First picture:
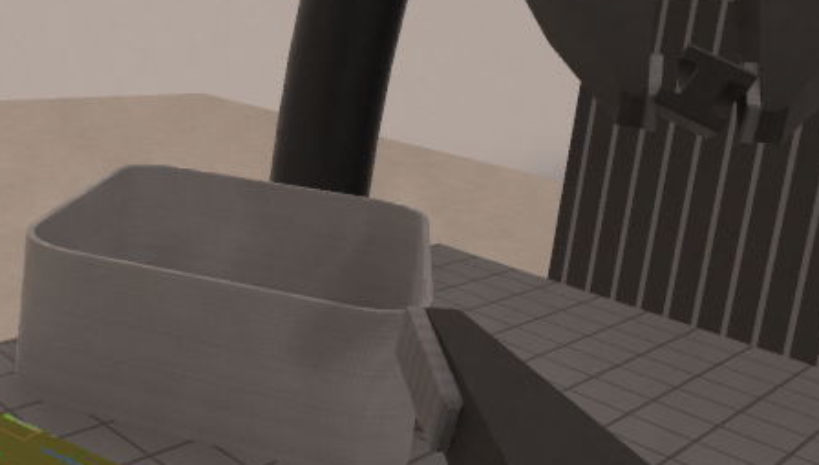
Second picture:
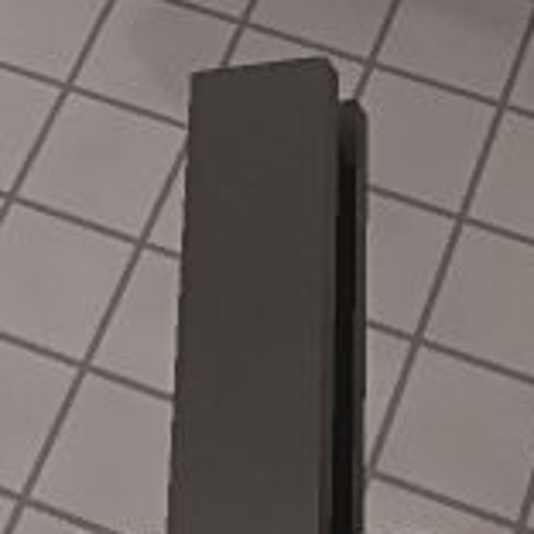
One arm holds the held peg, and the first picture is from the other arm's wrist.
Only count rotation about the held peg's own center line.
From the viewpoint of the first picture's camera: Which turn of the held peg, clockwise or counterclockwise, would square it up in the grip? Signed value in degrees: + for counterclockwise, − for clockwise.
23
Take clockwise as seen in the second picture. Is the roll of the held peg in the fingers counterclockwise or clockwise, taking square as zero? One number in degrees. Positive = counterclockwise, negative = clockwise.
23
